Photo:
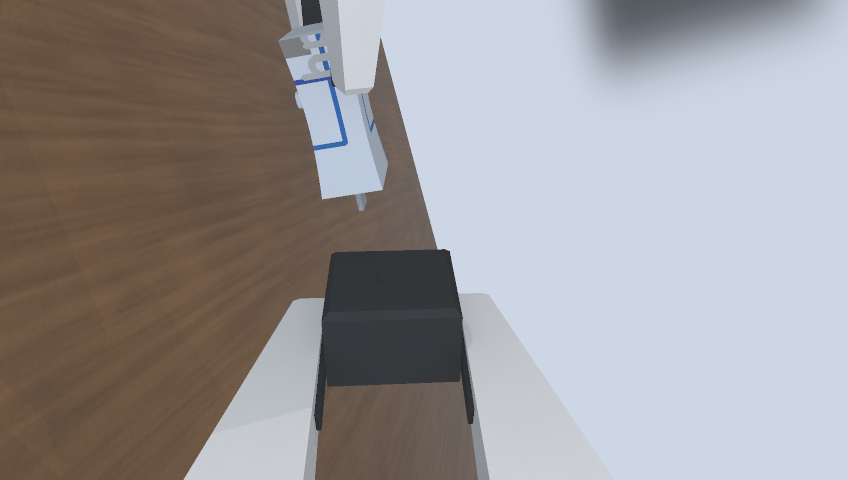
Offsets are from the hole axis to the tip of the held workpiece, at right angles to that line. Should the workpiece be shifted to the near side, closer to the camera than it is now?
No
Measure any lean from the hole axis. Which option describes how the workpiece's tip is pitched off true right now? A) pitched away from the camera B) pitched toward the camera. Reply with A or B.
B
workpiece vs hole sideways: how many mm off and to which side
2.0 mm, left
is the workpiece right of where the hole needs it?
no
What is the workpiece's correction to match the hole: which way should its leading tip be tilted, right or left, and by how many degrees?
Left, 10 degrees
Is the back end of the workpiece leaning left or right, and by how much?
Left, 10°
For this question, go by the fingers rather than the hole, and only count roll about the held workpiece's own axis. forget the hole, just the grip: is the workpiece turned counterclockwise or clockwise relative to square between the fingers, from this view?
clockwise
